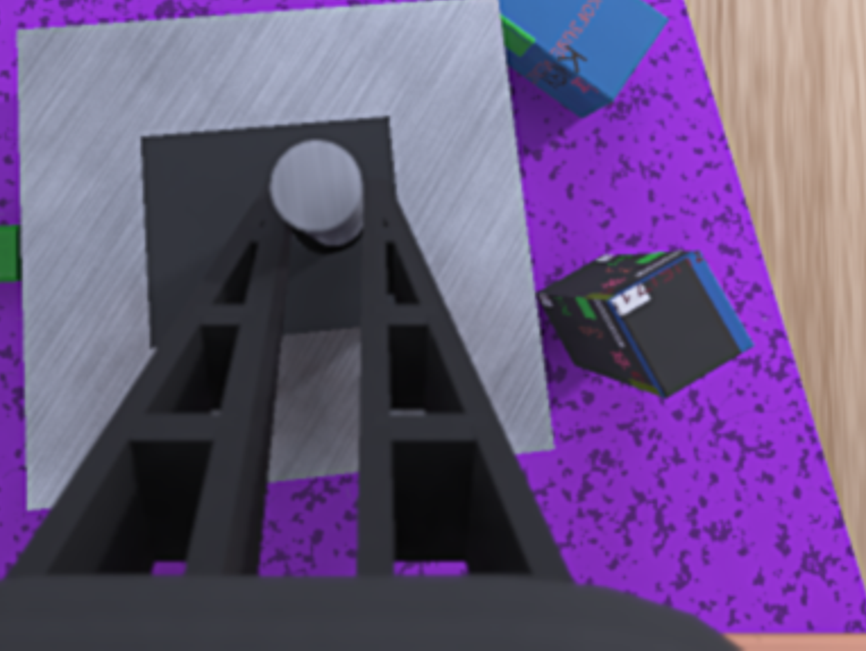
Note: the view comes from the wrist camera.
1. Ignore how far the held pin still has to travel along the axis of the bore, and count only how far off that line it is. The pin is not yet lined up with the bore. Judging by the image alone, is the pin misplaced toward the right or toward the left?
Toward the right
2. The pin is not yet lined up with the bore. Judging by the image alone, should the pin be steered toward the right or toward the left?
Toward the left
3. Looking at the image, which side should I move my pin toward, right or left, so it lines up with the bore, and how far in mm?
Left, 1.3 mm
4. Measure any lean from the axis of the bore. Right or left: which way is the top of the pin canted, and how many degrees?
Left, 4 degrees
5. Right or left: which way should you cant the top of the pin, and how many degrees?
Right, 4 degrees
